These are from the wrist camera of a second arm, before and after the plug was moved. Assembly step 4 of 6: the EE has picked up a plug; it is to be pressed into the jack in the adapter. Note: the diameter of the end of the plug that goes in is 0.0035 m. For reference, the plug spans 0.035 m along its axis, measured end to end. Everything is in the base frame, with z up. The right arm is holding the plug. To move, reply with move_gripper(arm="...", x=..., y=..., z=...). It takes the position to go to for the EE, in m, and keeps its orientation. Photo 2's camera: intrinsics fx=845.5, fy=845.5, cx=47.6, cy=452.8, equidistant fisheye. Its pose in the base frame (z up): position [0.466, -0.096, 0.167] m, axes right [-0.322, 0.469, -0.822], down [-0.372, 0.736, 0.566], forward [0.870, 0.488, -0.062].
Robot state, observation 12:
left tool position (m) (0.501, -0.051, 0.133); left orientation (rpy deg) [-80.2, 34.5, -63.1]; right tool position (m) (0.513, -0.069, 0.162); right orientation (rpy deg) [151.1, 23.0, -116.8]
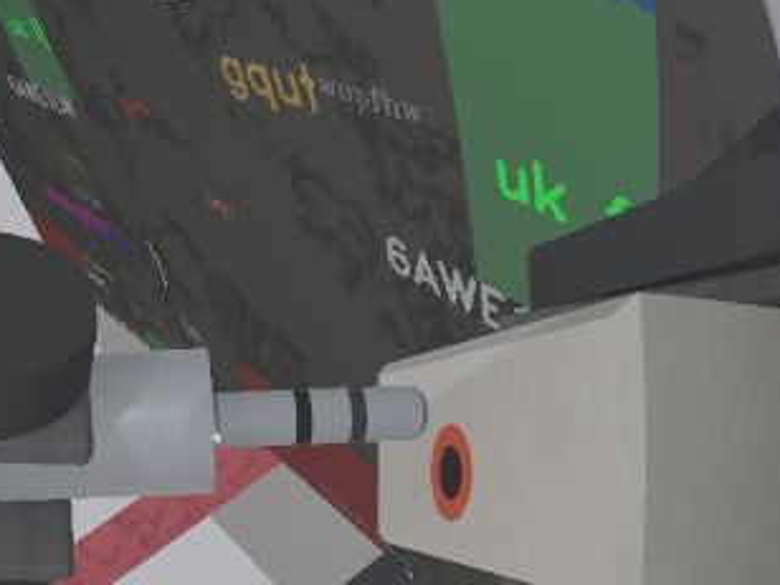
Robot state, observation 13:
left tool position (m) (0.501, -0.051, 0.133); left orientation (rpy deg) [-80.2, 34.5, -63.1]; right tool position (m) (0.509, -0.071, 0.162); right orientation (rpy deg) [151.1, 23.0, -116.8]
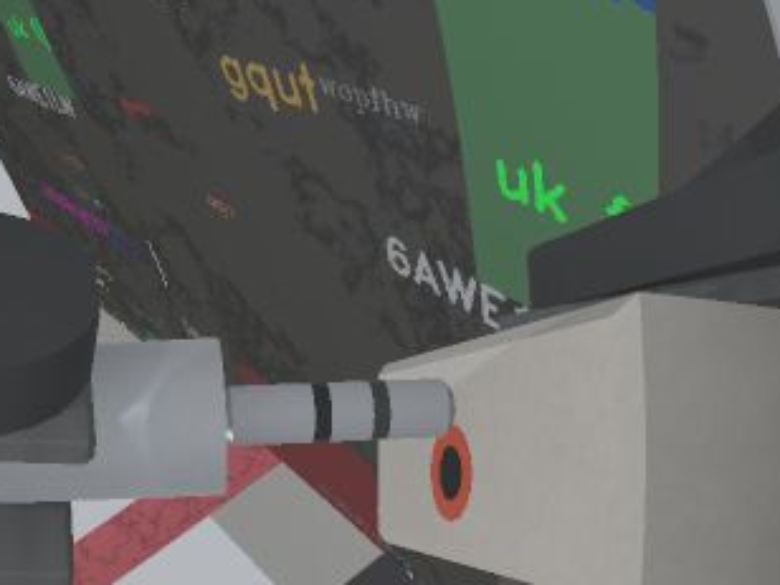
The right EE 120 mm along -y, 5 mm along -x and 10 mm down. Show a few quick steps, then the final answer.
Now at (0.509, -0.071, 0.162)
Move by (-0.005, -0.120, -0.010)
x: 0.509 - 0.005 = 0.504
y: -0.071 - 0.120 = -0.191
z: 0.162 - 0.010 = 0.152
Answer: move_gripper(arm="right", x=0.504, y=-0.191, z=0.152)
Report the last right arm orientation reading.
[151.1, 23.0, -116.8]
